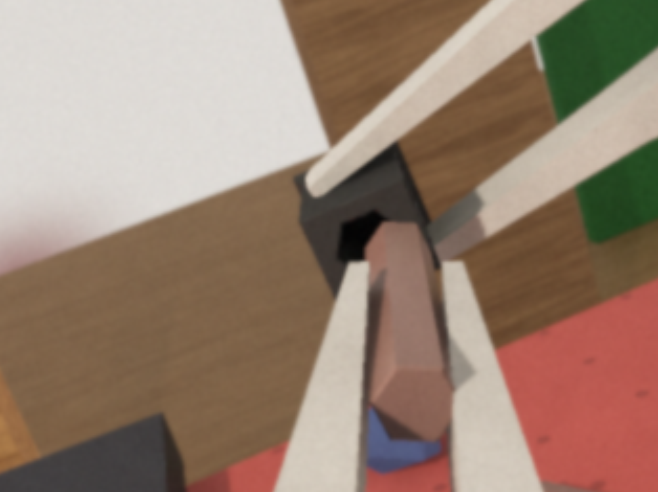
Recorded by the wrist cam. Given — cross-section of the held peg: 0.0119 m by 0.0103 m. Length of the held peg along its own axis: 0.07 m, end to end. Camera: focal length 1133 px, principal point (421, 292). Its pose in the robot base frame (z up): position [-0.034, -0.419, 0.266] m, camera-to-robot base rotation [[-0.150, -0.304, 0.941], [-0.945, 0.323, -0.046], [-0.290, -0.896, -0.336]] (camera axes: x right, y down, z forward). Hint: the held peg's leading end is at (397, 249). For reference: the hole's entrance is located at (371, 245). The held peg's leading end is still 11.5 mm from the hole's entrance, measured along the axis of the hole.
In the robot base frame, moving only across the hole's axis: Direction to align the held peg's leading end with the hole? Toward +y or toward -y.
+y
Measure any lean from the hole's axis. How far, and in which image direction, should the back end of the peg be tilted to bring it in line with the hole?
2° to the right
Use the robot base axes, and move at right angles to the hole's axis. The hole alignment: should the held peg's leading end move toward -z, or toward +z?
-z
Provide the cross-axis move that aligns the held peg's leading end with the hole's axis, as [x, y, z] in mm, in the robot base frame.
[0.3, 4.9, -0.8]
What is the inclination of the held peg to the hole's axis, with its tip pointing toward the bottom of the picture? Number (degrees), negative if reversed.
-2
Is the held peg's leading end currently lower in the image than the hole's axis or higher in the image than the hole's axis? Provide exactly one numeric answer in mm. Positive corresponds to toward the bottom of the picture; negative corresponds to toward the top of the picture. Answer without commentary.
-2.2
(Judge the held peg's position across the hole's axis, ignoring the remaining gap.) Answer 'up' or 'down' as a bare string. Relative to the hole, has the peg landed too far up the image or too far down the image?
up
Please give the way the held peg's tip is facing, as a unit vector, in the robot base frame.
[1.00, -0.09, -0.02]
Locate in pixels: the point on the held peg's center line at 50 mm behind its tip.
(409, 347)
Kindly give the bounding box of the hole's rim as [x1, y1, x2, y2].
[338, 212, 403, 278]
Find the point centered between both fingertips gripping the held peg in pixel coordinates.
(406, 303)
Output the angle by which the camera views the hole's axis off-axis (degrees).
15°
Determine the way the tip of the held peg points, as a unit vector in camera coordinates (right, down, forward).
[-0.05, -0.31, 0.95]
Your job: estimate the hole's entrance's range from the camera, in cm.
21.9 cm
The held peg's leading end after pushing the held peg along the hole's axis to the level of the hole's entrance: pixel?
(394, 234)
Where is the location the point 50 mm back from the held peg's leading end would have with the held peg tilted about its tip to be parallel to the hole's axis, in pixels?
(420, 338)
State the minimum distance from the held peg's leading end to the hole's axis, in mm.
4.9 mm
